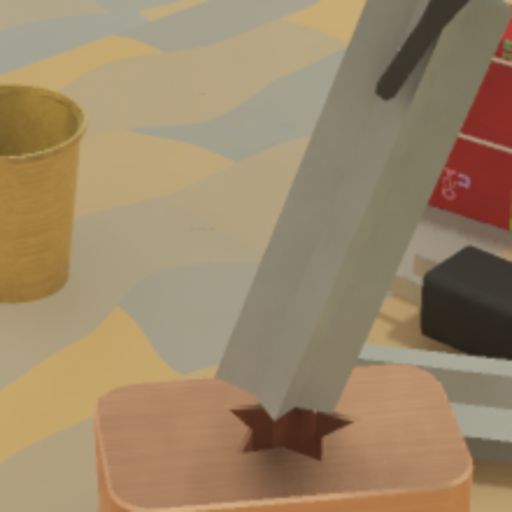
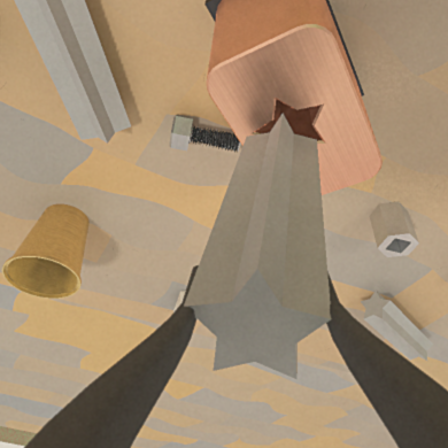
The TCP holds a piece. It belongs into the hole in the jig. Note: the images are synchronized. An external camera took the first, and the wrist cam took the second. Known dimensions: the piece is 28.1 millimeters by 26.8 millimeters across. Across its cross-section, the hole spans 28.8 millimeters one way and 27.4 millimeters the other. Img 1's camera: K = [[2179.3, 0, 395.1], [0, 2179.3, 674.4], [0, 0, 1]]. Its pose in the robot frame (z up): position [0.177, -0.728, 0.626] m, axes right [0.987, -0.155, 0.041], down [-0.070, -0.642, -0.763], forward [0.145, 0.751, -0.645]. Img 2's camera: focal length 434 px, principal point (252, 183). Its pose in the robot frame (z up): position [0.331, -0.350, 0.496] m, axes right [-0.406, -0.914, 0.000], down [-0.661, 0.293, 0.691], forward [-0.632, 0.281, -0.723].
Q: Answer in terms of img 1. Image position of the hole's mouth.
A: (289, 424)
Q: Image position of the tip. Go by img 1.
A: (273, 384)
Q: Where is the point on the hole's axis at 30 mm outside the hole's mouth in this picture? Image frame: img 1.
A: (290, 307)
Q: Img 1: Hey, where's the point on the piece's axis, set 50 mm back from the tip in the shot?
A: (354, 195)
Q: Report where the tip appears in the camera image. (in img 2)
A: (281, 148)
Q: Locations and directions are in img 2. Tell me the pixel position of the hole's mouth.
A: (291, 128)
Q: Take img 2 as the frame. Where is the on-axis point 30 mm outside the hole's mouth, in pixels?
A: (297, 179)
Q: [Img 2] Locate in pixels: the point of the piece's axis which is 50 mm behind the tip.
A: (273, 207)
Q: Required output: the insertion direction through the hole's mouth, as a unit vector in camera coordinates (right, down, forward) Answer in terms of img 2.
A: [0.00, -0.69, 0.72]
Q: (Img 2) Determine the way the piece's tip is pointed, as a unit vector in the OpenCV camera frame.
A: [0.11, -0.42, 0.90]
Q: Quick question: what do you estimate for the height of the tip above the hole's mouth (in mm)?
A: 7 mm
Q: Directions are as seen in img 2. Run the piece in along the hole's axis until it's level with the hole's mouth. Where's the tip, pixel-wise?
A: (280, 138)
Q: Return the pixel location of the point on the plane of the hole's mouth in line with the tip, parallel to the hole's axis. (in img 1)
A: (273, 410)
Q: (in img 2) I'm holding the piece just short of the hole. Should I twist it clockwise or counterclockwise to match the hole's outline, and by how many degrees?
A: Counterclockwise, 27 degrees.
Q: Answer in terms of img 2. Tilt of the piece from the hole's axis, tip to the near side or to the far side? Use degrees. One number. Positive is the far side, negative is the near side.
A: 19
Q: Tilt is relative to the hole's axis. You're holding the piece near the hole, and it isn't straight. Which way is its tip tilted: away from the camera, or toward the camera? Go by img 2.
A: away
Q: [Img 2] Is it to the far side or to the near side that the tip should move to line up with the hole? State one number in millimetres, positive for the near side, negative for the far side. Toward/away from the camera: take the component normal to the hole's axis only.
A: 4
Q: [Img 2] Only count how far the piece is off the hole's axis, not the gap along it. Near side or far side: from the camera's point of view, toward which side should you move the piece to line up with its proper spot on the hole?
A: Near side
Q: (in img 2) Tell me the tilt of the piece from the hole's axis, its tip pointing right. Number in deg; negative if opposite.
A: 4
